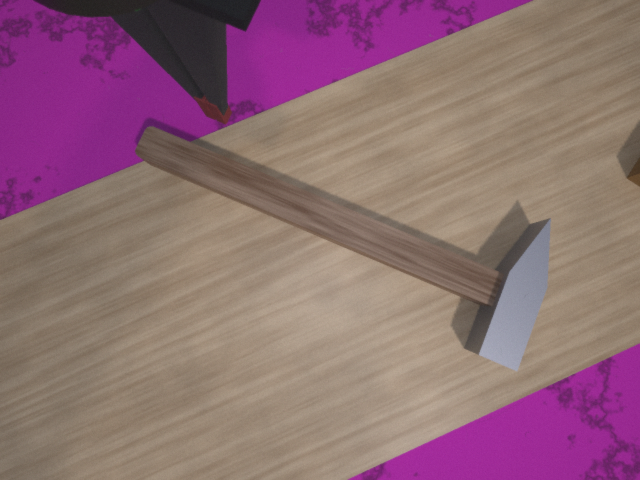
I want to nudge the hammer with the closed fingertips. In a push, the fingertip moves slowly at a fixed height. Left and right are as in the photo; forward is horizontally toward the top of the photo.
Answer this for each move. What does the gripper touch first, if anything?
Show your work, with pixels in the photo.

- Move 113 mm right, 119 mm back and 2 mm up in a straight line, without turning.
Path of the gripper's tip: (219, 114) to (417, 319)
Height above the table: 8 mm to 11 mm
After 49 mm, a finger hits the hammer at (282, 183).
Answer: The hammer
